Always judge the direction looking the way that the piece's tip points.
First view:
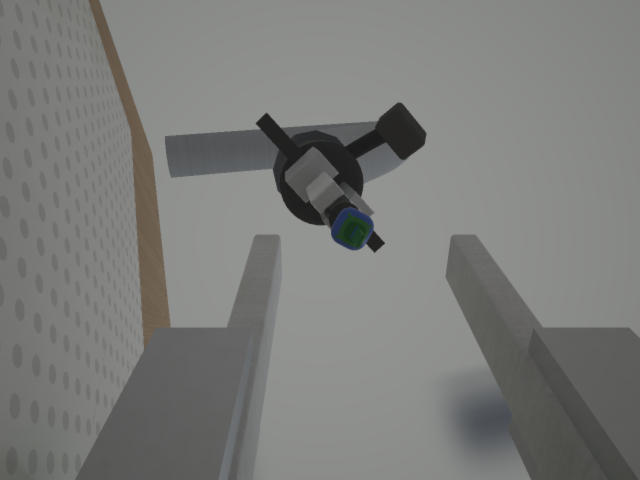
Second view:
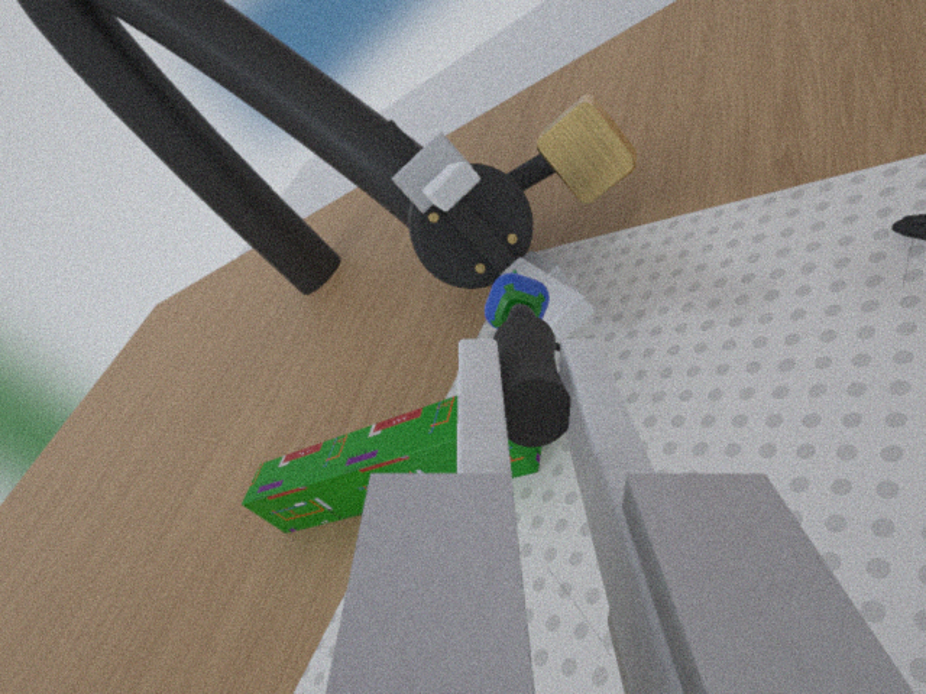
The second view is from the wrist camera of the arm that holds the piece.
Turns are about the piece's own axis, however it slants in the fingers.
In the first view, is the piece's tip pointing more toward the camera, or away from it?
toward

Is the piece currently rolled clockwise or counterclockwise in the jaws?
clockwise

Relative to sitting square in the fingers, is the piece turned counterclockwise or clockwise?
clockwise
